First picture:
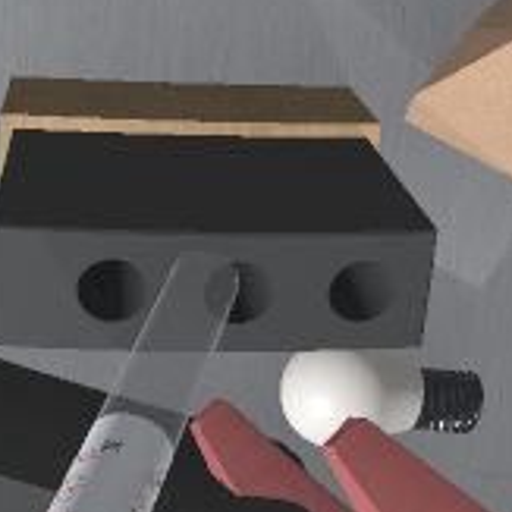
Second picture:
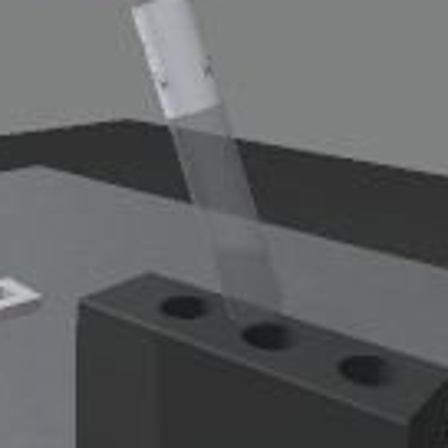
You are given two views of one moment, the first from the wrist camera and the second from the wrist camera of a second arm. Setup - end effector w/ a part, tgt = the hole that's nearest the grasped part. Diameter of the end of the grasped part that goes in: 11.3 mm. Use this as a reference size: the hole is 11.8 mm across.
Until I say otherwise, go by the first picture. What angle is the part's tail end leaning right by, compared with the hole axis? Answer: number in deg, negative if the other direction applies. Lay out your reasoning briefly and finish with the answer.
Tip at (206, 276)
50 mm back along its center line: (115, 480)
If it were straight, that would be at (244, 446)
The difference has a component of 135.8 px left
At about 8.08 px/mm, that's 135.8 / 8.08 = 16.8 mm
Its tail end leans asin(16.8 / 50) = 20° that way, so its tip points right
=> -20

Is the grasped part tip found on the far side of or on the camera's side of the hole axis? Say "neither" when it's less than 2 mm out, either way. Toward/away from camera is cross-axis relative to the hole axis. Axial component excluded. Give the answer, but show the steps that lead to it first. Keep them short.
The first picture: tip at (206, 276), hole at (239, 293)
The second picture: tip at (258, 312), hole at (271, 336)
Let g be the gap along the axis, d the offset away from the first picture's camera, and s the offset to the right in the first picture
s ≈ -4.5 mm
In the first picture it looks -4.1 mm out along the axis: 0.46 g + 0.89 d + 0.02 s = -4.1
In the second picture it looks 4.4 mm out along the axis: 0.91 g - 0.41 d - 0.11 s = 4.4
Solving: g = 1.8 mm, d = -5.5 mm
=> camera's side

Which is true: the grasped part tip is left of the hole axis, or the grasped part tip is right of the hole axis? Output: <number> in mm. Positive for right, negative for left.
-4.5

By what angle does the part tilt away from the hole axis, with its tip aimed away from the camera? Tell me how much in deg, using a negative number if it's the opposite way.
-4
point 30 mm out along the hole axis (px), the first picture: (264, 384)
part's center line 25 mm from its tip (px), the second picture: (221, 196)
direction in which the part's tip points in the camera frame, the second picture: [0.29, 0.95, 0.14]
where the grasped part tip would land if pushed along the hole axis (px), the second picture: (257, 321)
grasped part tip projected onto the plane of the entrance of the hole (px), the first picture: (205, 271)

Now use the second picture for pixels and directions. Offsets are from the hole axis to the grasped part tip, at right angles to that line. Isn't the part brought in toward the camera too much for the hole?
No

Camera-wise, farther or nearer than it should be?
Farther
